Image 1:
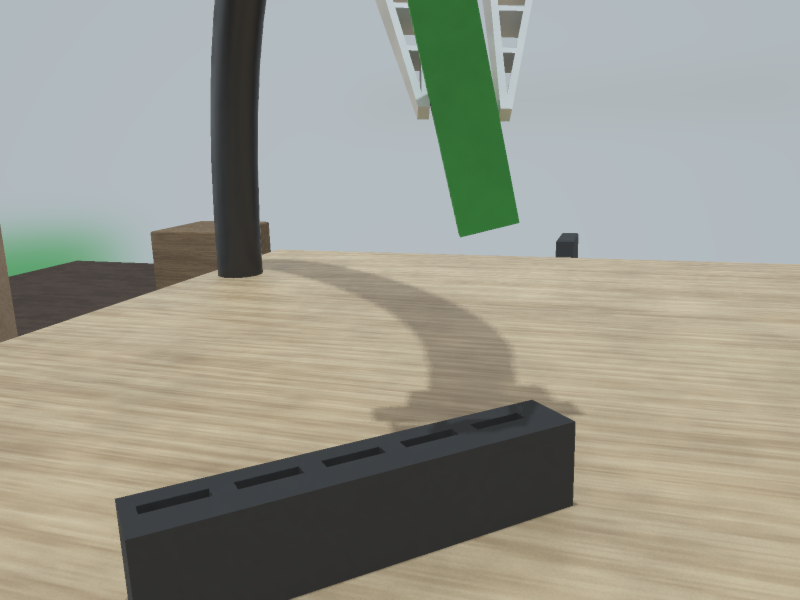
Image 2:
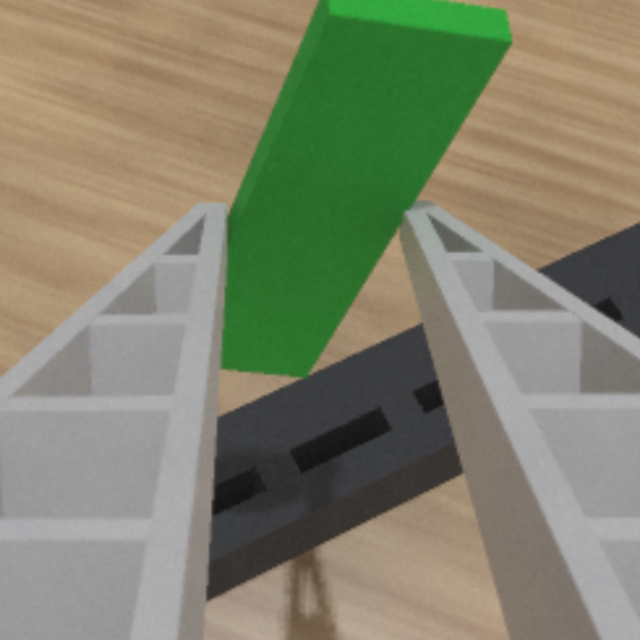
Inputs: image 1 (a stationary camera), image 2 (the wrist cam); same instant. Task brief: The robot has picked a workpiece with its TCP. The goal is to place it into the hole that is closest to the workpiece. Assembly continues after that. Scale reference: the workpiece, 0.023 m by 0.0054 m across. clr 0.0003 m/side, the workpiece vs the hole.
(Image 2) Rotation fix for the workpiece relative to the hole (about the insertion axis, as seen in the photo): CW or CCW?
CCW
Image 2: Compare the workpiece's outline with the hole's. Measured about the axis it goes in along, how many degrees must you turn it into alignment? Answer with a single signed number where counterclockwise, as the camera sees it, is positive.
+26 degrees
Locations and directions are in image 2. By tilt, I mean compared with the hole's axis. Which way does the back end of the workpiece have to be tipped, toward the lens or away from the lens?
Toward the lens
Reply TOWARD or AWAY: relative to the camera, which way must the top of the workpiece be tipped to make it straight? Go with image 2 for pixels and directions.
TOWARD
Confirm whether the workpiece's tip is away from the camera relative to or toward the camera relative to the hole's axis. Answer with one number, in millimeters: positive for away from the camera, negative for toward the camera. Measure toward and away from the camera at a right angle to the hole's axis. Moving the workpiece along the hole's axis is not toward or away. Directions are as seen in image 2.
2
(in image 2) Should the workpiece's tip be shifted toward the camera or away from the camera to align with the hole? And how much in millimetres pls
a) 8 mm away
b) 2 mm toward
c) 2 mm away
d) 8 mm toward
b
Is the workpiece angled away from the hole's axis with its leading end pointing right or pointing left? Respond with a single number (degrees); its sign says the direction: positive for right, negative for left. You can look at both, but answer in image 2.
-12
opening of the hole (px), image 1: (497, 420)
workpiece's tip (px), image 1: (488, 228)
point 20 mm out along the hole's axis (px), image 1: (498, 374)
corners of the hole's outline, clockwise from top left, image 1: (469, 424), (516, 412), (525, 417), (477, 429)
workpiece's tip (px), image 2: (241, 358)
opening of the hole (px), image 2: (213, 500)
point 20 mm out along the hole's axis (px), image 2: (214, 473)
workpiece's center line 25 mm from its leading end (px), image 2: (278, 285)
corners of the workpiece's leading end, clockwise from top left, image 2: (176, 337), (304, 350), (306, 378), (175, 365)
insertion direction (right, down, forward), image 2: [-0.01, 0.56, 0.83]
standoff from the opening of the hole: 80 mm
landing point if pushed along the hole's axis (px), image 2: (232, 490)
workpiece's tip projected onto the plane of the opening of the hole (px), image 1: (488, 423)
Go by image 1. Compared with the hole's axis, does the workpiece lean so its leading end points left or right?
right
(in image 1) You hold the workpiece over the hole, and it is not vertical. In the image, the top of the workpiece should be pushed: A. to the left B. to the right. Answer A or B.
B
